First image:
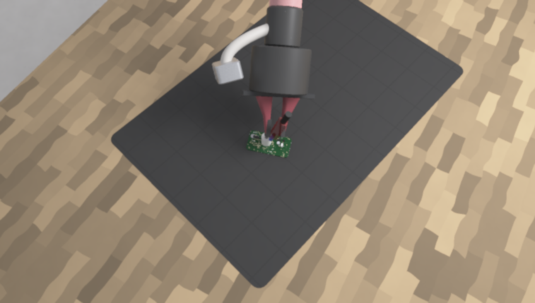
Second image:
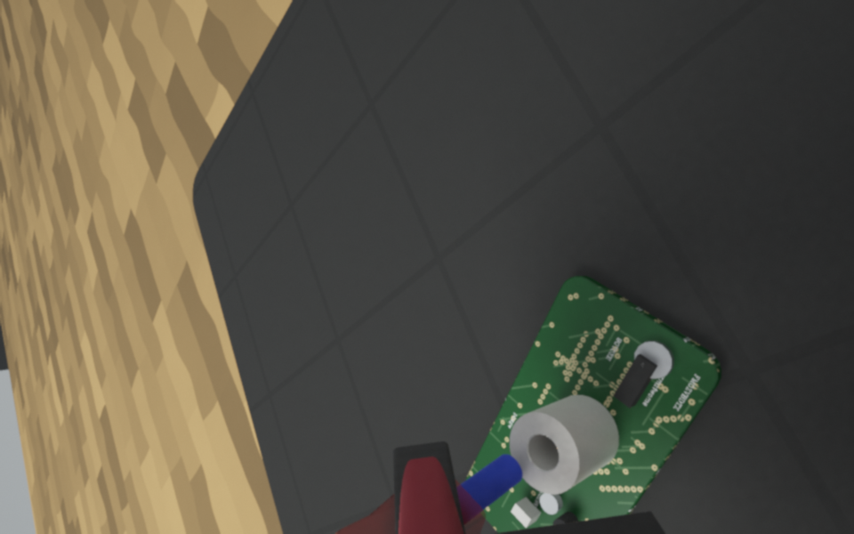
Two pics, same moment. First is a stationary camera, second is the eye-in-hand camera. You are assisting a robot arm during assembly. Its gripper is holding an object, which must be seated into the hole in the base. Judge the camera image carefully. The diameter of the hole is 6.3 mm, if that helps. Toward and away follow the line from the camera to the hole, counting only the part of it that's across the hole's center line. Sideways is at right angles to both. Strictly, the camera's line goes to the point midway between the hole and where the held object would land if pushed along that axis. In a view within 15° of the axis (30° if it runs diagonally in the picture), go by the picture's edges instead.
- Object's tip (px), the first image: (270, 139)
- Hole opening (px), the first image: (266, 136)
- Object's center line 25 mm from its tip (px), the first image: (275, 132)
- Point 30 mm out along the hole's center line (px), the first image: (266, 126)
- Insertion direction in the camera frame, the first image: [0.00, 0.45, 0.89]
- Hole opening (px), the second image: (542, 452)
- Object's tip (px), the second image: (511, 467)
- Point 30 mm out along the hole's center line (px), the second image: (423, 514)
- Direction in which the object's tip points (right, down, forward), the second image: [0.76, -0.27, 0.59]
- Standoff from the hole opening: 0.9 mm
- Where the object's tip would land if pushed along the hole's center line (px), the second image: (514, 466)
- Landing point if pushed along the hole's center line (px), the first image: (270, 139)
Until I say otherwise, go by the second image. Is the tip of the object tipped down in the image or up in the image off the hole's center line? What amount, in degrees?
7 deg up
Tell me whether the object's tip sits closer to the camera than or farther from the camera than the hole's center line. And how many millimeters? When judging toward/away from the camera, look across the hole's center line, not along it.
7.4 mm farther
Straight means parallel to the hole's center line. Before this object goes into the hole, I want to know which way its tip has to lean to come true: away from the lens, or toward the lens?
Away from the lens
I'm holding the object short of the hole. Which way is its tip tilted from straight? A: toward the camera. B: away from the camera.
A
